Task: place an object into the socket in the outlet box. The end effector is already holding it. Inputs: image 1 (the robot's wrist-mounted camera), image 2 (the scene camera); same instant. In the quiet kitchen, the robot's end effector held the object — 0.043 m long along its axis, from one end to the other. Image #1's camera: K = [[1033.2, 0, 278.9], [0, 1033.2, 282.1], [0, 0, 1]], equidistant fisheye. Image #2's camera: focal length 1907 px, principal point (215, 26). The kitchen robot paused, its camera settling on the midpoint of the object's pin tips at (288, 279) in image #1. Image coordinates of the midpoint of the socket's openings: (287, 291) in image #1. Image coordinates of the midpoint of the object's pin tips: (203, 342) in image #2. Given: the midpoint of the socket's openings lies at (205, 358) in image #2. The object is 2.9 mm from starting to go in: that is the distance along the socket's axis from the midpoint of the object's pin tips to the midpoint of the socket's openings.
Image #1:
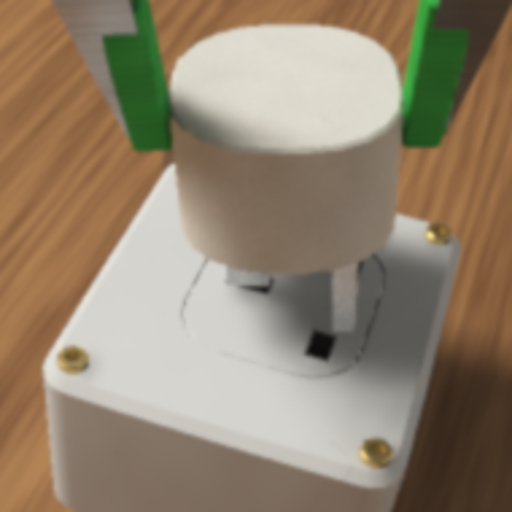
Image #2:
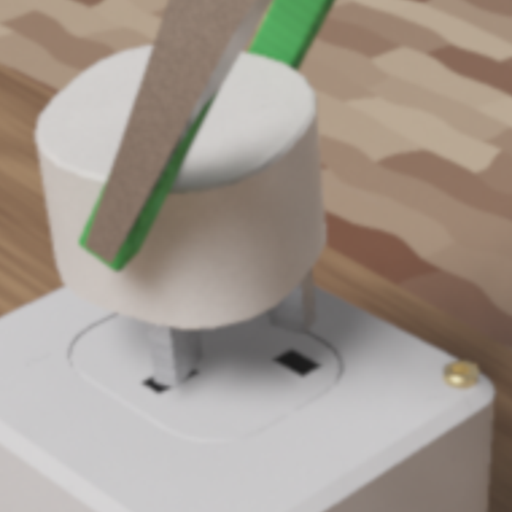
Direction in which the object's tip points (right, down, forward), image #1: [0.02, 0.74, 0.67]
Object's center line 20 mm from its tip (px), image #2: (191, 239)
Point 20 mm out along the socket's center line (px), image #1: (300, 210)
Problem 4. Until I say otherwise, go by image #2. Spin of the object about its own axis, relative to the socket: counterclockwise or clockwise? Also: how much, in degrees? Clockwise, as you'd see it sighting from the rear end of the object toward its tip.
16.6 deg counterclockwise
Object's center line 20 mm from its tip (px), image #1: (287, 194)
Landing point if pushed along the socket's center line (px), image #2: (203, 358)
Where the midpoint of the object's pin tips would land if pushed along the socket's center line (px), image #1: (287, 291)
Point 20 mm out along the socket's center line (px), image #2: (203, 248)
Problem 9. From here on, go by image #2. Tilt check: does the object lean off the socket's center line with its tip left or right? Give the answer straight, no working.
Right
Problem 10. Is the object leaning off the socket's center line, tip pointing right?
Yes
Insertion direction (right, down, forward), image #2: [0.01, 0.91, 0.41]
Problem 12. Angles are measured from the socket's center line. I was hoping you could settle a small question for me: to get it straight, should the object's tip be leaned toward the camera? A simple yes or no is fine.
Yes
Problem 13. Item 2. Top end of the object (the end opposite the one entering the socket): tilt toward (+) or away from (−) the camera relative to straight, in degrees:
5.8°
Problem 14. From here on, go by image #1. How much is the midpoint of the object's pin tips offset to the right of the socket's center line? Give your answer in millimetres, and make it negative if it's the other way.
-0.1
